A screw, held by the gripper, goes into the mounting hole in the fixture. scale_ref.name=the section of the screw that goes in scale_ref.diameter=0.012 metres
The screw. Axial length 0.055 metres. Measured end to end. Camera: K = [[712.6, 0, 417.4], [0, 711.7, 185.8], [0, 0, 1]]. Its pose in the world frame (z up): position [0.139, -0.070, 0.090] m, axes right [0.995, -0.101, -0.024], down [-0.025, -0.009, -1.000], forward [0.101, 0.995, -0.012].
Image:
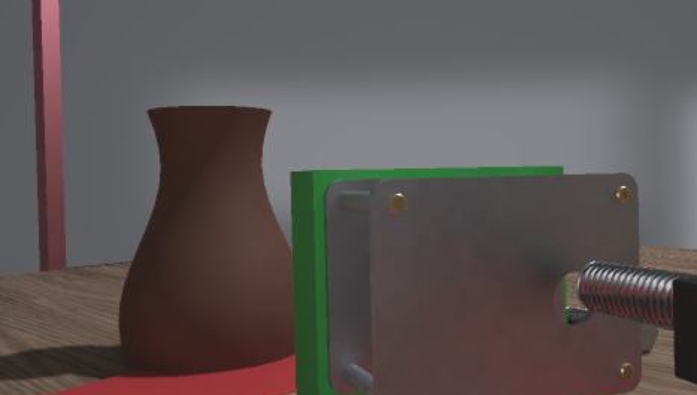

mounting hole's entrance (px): x=575, y=299
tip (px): x=595, y=285
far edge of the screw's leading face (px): x=614, y=289
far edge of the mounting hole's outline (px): x=596, y=303
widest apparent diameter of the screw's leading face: 50 px
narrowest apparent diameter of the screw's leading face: 39 px
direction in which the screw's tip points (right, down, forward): [-0.42, 0.00, 0.91]
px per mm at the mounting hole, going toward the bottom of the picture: 4.1
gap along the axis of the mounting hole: 8.3 mm
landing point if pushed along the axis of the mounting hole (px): x=573, y=281
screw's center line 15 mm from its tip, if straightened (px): x=640, y=294

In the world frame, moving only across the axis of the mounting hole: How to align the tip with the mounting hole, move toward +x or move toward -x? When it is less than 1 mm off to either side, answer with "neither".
neither

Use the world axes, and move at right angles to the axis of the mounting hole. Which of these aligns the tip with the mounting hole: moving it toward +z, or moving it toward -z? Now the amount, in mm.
4.4 mm -z

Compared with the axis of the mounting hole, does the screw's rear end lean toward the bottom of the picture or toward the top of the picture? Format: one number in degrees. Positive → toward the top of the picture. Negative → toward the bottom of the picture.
0

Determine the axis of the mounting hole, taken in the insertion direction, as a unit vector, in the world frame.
[-0.32, 0.95, 0.00]

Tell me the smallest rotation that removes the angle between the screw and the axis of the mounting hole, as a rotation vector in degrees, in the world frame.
[0, 0, 0]

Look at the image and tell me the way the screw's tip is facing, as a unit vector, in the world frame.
[-0.32, 0.95, 0.00]

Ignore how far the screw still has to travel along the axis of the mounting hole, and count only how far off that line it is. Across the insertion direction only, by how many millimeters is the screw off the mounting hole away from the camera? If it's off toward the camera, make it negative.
-1.7 mm

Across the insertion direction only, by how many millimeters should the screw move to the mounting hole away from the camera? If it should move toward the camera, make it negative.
+1.7 mm
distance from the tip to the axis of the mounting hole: 4.4 mm
